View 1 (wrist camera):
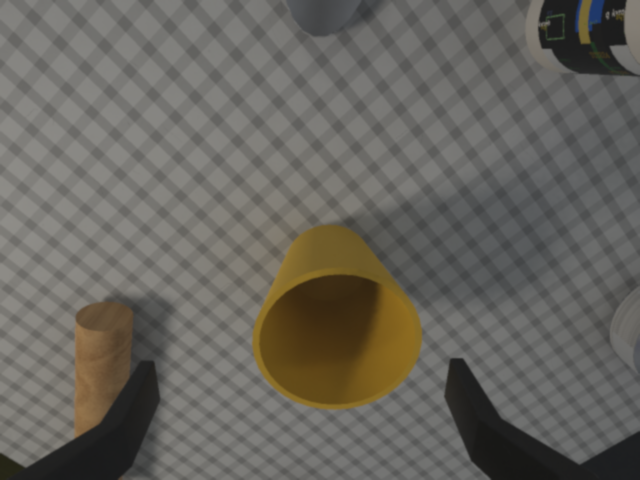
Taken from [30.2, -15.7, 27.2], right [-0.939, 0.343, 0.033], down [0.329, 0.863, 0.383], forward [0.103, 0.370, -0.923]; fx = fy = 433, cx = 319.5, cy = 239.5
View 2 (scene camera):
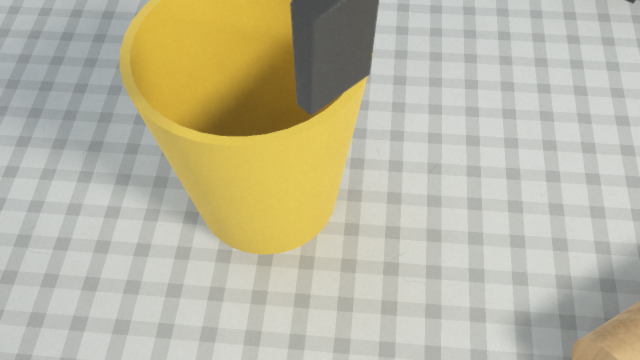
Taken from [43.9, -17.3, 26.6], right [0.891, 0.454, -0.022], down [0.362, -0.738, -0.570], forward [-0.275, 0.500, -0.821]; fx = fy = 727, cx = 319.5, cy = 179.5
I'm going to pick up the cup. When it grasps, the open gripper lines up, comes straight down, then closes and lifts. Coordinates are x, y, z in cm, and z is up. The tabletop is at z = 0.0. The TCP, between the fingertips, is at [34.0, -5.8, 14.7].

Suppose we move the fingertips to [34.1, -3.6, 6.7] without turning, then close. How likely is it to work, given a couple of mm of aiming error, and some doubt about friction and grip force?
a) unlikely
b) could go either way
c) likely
b

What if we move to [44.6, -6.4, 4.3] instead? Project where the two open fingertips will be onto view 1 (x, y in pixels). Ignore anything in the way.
[47, 306] and [222, 305]

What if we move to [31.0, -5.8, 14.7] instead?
[233, 356] and [526, 354]

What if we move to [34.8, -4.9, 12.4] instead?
[167, 363] and [416, 361]

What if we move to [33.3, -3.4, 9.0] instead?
[229, 333] and [437, 332]

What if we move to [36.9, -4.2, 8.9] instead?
[155, 342] and [362, 341]

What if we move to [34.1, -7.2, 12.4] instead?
[154, 315] and [417, 314]

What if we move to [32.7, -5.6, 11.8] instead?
[208, 327] and [456, 325]

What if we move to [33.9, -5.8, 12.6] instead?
[175, 344] and [432, 343]
